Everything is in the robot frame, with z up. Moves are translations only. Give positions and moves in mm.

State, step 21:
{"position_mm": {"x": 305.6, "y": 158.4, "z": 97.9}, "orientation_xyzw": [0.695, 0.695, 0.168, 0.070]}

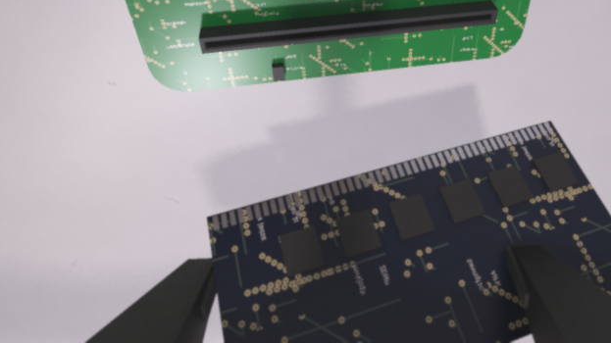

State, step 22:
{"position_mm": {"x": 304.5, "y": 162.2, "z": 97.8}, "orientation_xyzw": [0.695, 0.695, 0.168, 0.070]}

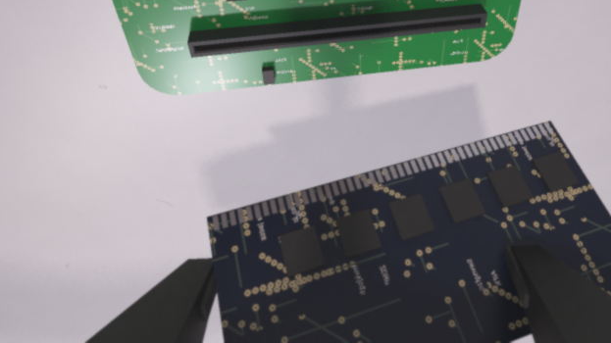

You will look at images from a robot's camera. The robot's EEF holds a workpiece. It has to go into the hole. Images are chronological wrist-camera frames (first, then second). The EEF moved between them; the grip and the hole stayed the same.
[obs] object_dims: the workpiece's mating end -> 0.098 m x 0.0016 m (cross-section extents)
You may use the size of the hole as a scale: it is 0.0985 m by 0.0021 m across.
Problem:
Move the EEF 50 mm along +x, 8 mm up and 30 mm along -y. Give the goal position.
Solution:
{"x": 354.5, "y": 132.2, "z": 105.8}
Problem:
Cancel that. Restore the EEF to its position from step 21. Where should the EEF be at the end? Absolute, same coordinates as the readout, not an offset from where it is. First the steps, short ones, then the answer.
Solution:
Now at {"x": 304.5, "y": 162.2, "z": 97.8}
Move by {"x": 1.1, "y": -3.8, "z": 0.1}
x: 304.5 + 1.1 = 305.6
y: 162.2 - 3.8 = 158.4
z: 97.8 + 0.1 = 97.9
Answer: {"x": 305.6, "y": 158.4, "z": 97.9}
